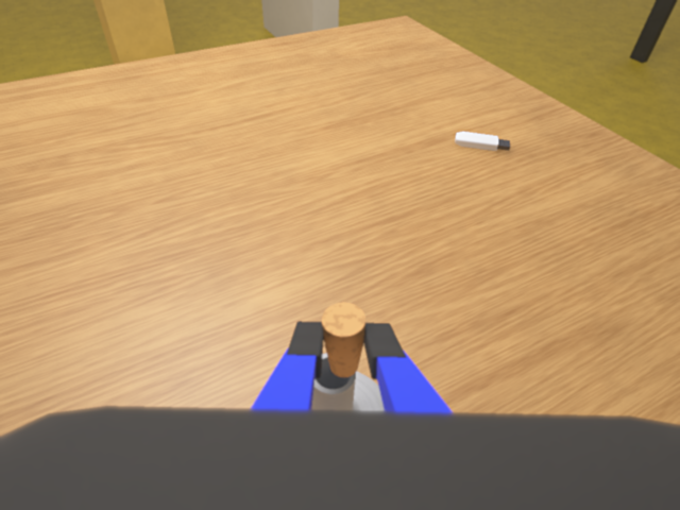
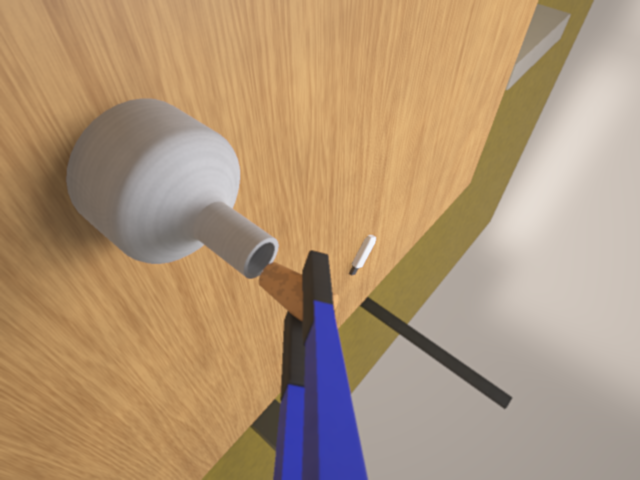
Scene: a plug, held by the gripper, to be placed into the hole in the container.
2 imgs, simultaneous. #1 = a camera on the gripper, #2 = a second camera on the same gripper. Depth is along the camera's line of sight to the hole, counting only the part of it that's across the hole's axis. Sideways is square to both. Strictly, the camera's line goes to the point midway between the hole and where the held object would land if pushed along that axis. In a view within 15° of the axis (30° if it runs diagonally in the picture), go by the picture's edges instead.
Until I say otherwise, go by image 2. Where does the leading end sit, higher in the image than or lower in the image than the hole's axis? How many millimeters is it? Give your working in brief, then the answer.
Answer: Leading end at (268, 274), hole at (261, 258)
Gap along the axis ≈ 4.7 mm
Pushed straight in, it lands at (259, 267)
Its miss has a component of 8.4 px down in the image
Scale that way ≈ 2.6 px/mm
Offset = 8.4 / 2.6 = 3.2 mm
So: Lower, 3.2 mm

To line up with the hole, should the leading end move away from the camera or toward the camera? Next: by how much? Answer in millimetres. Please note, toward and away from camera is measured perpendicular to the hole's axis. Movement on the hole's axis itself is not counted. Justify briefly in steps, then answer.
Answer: Image 2: leading end at (268, 274), hole at (261, 258)
Image 1: leading end at (344, 365), hole at (332, 372)
Let g be the gap along the axis, d the offset away from image 2's camera, and s the offset downward in image 2
s ≈ 3.2 mm
In image 2 it looks 5.6 mm out along the axis: 0.88 g + 0.48 d - 0.01 s = 5.6
In image 1 it looks 4.5 mm across the axis (right is positive): 0.61 d + 0.79 s = 4.5
Solving: g = 4.6 mm, d = 3.2 mm
So: Toward, 3.2 mm

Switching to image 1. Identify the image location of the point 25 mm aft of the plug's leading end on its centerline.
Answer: (343, 324)

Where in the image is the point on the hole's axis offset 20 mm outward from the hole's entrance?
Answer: (333, 343)

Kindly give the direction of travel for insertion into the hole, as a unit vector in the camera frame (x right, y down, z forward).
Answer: [-0.03, 0.70, 0.71]

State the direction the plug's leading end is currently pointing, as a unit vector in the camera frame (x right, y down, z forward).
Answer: [0.02, 0.73, 0.68]

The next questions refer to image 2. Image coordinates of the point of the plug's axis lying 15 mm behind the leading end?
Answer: (298, 294)

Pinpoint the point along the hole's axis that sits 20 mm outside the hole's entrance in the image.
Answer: (300, 287)

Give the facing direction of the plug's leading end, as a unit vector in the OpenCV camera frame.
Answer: [-0.79, -0.47, 0.39]

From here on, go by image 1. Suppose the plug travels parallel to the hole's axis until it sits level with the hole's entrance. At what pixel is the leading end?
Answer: (343, 371)

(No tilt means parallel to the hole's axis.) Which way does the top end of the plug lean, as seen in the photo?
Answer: Left
